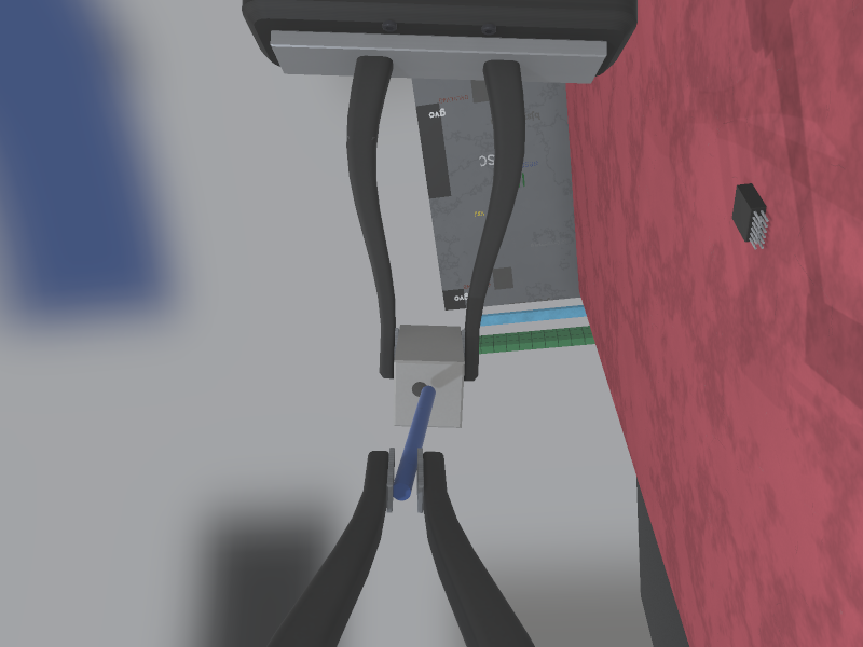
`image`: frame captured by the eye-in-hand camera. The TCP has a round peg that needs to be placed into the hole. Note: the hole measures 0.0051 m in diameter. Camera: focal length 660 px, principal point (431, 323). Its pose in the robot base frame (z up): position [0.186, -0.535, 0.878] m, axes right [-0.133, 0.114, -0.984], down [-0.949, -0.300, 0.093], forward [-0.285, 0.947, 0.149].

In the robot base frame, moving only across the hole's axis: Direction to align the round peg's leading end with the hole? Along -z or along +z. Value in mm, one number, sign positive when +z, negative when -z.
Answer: 2.9
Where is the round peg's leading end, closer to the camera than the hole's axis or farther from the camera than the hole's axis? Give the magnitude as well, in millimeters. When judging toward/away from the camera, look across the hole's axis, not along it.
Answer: 1.0 mm closer
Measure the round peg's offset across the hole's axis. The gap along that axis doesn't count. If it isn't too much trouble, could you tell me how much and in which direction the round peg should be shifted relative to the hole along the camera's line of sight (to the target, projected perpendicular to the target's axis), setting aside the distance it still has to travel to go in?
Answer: 1.0 mm away from the camera
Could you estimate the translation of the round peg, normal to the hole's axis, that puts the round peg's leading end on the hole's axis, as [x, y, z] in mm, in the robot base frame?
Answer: [-0.5, -0.3, 2.9]
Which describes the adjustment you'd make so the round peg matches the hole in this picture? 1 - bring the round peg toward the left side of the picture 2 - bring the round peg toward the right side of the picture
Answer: 1
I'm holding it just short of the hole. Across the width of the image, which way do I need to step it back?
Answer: To the left.
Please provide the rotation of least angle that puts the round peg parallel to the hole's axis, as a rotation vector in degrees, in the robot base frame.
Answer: [5, 0, -1]
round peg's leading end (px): (428, 392)
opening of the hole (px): (419, 389)
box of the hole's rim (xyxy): [411, 381, 427, 396]
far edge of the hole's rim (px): (419, 396)
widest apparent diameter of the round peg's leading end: 14 px
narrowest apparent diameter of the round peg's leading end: 13 px
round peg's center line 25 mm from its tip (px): (418, 428)
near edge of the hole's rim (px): (420, 381)
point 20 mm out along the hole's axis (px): (418, 416)
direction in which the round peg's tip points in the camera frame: [0.10, -0.28, 0.95]
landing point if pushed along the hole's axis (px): (428, 386)
